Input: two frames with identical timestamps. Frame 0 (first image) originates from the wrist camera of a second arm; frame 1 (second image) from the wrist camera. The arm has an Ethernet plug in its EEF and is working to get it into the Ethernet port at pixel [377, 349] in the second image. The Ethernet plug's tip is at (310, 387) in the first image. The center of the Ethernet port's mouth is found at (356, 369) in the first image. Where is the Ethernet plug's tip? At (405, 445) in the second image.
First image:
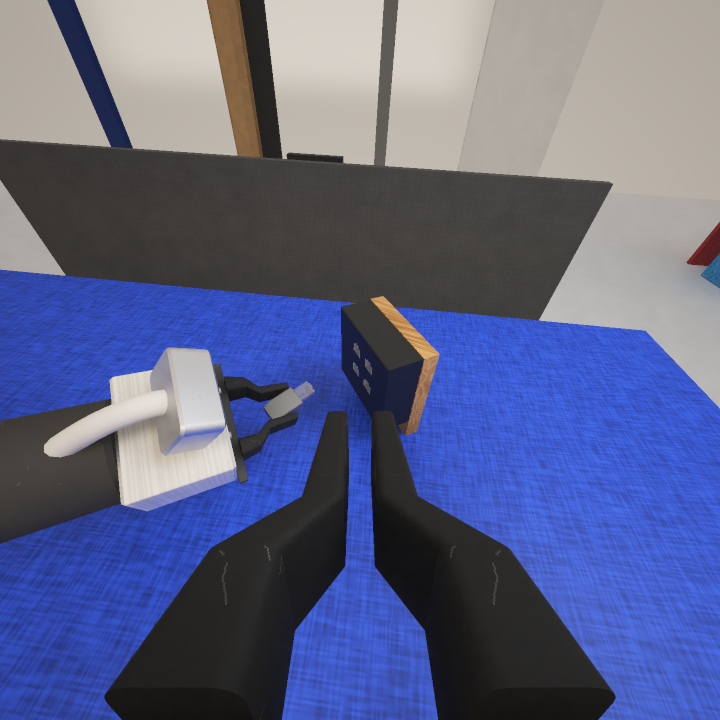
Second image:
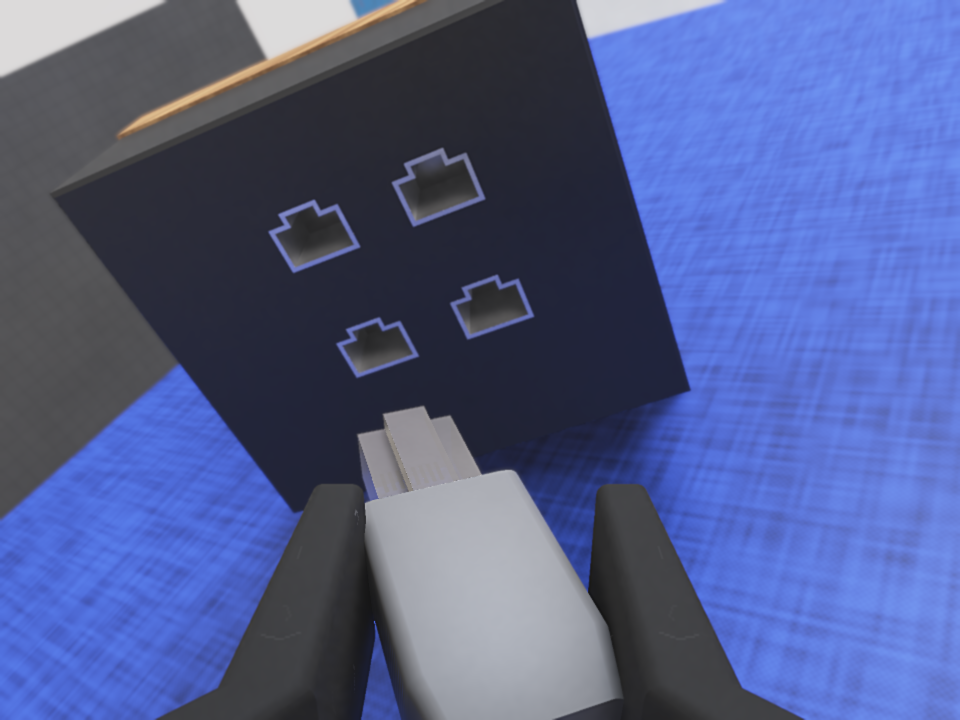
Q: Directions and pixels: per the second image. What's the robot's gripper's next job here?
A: Tilt the Ethernet plug's rear end 17° left and 6° away from the camera, pivoting on its tip. Roll it 22° counterclockwise, as seen from its rear end. Shift the Ethernet plug 6.5 mm left and 21.2 mm away from the camera. Then push it straight in.
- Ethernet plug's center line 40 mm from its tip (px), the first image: (271, 414)
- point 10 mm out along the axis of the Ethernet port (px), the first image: (346, 372)
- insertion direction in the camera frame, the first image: [0.90, -0.27, 0.34]
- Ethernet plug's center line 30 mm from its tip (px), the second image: (486, 637)
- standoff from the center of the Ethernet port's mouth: 51.9 mm
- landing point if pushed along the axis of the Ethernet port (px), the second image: (426, 260)
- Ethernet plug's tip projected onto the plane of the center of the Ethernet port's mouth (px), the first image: (364, 370)
